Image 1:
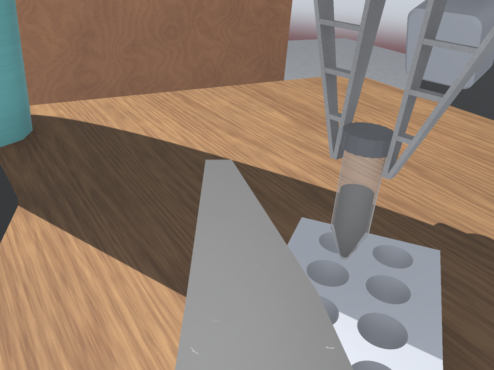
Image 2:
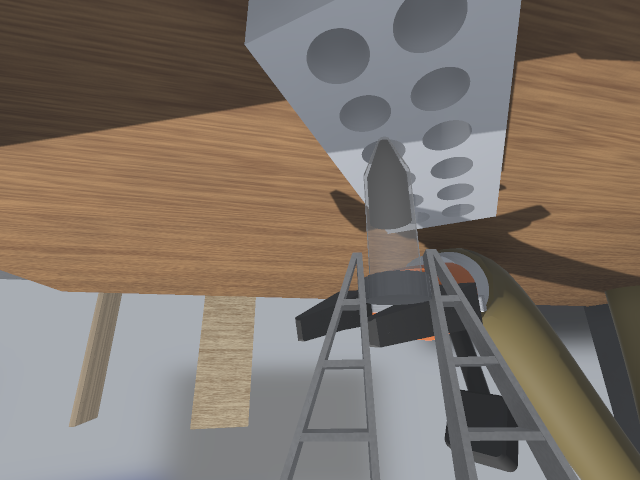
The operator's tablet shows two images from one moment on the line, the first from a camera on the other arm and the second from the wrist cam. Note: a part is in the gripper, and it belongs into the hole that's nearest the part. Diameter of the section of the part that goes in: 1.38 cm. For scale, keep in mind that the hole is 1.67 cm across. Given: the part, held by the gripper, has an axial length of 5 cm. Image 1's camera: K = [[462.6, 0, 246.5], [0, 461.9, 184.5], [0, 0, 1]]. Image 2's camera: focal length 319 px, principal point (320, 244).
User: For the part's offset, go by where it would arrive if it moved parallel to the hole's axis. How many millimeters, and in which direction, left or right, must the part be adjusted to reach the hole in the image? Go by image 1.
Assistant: 4.8 mm, left

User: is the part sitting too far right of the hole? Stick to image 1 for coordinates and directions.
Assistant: yes

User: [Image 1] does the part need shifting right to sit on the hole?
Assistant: no

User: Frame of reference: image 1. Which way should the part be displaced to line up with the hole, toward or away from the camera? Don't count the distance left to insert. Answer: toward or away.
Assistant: away

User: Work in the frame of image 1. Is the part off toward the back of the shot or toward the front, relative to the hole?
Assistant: Toward the front
